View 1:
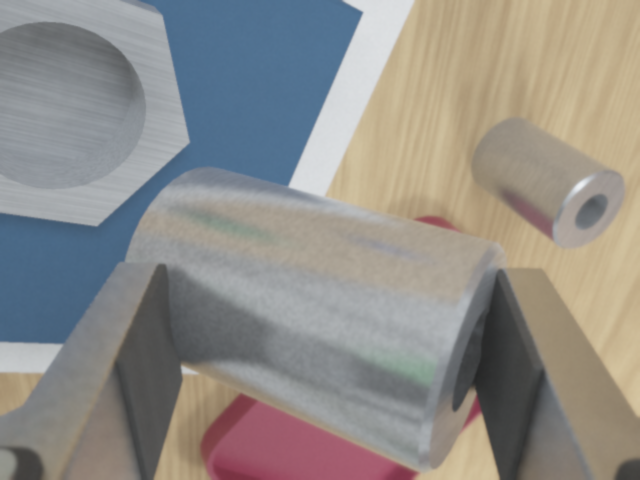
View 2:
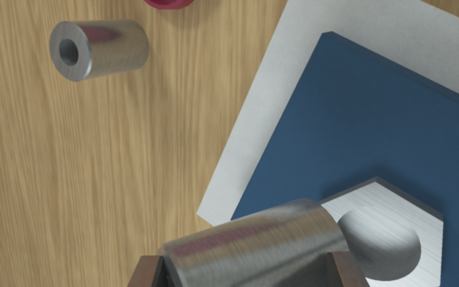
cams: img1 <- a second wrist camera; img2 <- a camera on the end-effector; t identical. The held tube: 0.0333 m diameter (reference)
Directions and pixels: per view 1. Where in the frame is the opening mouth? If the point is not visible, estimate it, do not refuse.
(57, 111)
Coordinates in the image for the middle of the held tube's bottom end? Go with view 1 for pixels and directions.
(193, 261)
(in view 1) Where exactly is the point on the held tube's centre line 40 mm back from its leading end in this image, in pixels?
(408, 337)
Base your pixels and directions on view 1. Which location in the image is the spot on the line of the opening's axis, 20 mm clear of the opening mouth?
(71, 156)
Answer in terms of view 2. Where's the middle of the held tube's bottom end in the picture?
(316, 246)
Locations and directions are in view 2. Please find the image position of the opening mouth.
(375, 244)
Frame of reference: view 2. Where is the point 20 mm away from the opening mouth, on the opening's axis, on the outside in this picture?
(366, 272)
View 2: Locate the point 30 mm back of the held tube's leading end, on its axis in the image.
(236, 278)
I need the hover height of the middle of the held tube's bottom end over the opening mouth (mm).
36 mm
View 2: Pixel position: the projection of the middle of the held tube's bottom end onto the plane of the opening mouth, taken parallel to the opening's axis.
(340, 202)
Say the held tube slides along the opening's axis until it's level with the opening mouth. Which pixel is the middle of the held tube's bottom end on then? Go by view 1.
(146, 169)
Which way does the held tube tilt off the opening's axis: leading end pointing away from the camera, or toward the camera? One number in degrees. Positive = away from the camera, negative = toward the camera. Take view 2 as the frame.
-13
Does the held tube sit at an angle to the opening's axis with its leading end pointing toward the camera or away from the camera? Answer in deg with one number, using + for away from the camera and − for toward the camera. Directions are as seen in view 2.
-13
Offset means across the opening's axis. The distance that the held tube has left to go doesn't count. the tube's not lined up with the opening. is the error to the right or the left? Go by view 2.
to the left
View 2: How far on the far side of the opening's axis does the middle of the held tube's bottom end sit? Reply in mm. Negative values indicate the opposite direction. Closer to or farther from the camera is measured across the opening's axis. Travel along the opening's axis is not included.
-12
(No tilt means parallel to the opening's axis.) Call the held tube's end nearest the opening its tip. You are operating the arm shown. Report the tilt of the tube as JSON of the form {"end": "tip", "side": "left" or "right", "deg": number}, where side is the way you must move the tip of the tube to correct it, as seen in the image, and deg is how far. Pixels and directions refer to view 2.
{"end": "tip", "side": "left", "deg": 33}
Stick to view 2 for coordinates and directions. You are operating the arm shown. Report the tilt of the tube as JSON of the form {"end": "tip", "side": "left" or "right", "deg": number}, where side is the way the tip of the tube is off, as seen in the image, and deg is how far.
{"end": "tip", "side": "right", "deg": 33}
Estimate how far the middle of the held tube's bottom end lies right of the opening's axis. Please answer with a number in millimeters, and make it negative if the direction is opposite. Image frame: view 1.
+12
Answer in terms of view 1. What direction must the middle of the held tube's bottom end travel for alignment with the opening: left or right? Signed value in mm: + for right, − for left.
-12
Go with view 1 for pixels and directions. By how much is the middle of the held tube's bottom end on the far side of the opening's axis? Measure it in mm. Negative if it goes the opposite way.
+18
